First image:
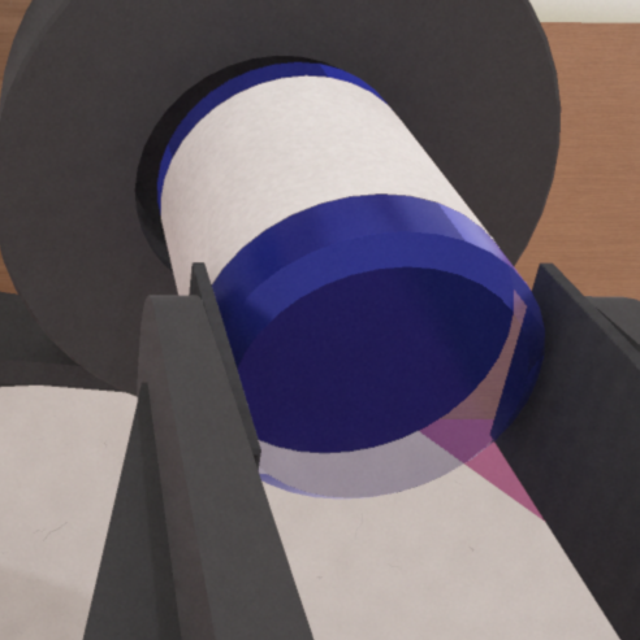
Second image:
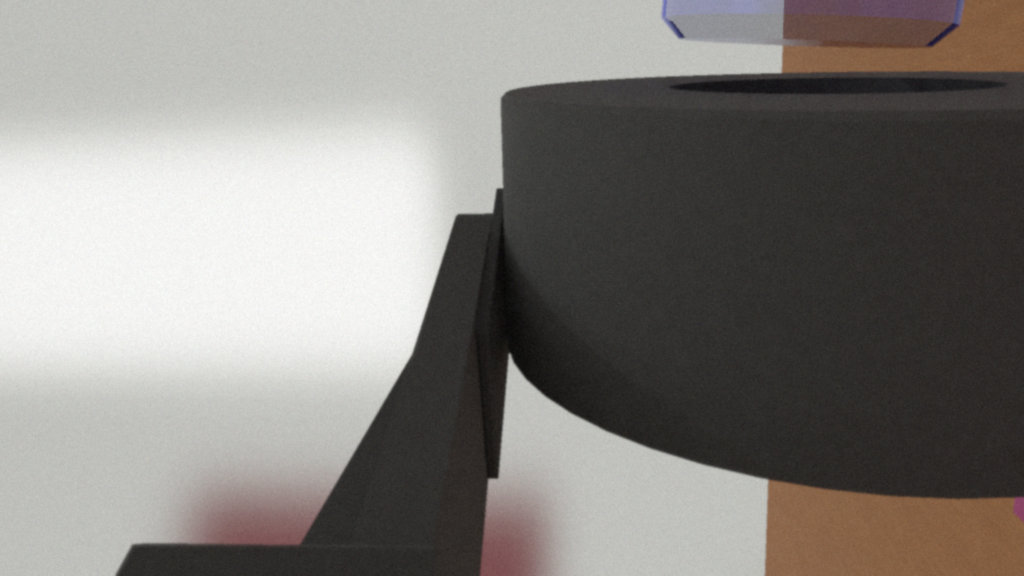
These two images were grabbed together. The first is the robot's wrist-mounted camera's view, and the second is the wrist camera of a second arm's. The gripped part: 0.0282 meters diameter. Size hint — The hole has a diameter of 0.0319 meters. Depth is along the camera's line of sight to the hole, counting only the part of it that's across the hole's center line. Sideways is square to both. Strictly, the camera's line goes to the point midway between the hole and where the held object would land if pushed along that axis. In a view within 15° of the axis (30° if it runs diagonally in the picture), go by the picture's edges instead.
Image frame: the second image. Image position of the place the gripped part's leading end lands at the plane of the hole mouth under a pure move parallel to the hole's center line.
(796, 85)
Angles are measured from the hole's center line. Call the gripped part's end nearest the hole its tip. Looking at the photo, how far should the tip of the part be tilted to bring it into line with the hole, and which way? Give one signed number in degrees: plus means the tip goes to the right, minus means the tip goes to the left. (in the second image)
3°
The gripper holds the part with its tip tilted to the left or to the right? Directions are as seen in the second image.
The tip is tilted to the left.
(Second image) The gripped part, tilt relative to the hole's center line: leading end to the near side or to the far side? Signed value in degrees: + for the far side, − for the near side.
-2
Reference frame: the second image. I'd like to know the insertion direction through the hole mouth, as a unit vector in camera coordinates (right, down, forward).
[0.03, 0.96, 0.29]
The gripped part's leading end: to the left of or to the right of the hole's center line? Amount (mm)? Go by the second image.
left, 3 mm
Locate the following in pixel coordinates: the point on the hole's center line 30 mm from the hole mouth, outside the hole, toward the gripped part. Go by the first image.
(319, 297)
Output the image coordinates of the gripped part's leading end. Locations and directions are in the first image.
(275, 173)
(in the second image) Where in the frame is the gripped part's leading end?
(799, 43)
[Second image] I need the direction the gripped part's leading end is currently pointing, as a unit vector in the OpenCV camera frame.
[-0.04, 0.96, 0.28]
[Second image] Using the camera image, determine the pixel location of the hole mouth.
(827, 84)
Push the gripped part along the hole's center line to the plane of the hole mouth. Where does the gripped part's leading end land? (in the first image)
(268, 161)
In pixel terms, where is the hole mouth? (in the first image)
(264, 185)
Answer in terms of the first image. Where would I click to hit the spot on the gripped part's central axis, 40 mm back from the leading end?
(364, 367)
